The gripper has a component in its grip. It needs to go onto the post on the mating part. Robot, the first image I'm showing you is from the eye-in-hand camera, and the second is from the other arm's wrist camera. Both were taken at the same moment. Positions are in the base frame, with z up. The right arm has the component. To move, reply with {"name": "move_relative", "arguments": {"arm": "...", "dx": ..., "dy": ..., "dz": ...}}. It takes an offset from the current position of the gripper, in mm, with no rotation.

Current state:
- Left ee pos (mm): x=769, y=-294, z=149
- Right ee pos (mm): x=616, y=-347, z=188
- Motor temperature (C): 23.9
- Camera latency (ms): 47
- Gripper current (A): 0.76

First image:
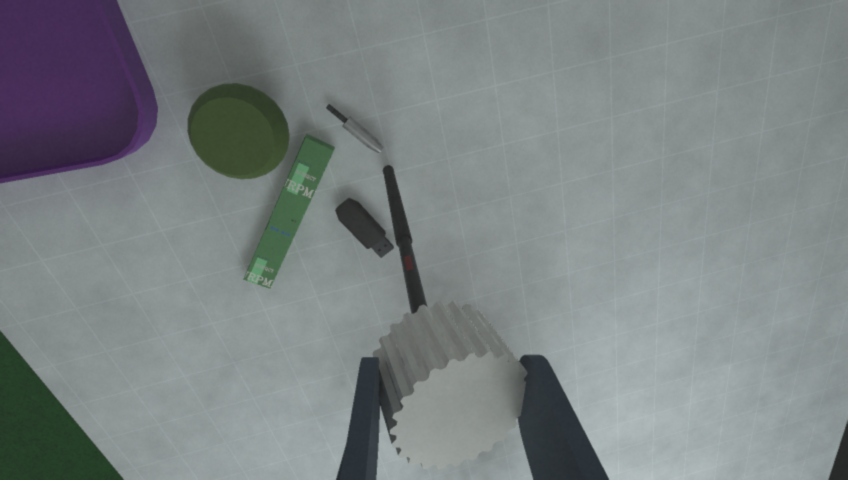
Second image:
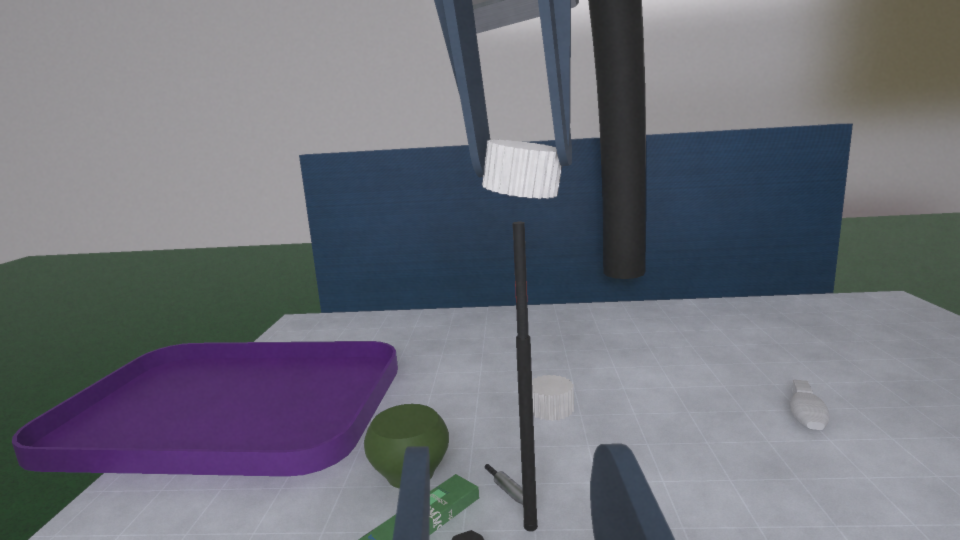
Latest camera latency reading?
47 ms
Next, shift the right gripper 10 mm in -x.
{"name": "move_relative", "arguments": {"arm": "right", "dx": -10, "dy": 0, "dz": 0}}
